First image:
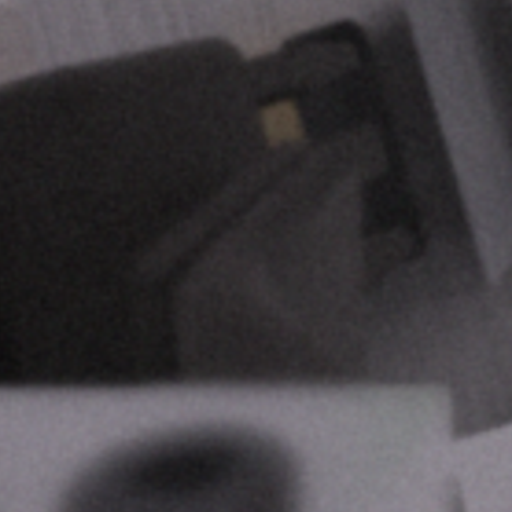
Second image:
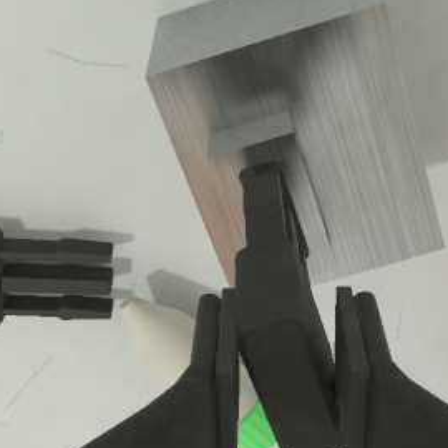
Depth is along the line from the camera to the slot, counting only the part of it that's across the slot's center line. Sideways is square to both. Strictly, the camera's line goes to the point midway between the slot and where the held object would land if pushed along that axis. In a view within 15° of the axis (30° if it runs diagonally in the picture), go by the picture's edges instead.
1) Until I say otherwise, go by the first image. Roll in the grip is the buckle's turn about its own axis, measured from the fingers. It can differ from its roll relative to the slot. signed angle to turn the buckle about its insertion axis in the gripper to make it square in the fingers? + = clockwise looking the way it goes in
+17°

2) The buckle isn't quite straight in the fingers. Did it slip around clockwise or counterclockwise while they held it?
It slipped around counterclockwise, 17 degrees.

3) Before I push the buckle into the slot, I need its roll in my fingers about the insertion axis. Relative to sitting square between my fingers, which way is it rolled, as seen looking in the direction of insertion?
Counterclockwise
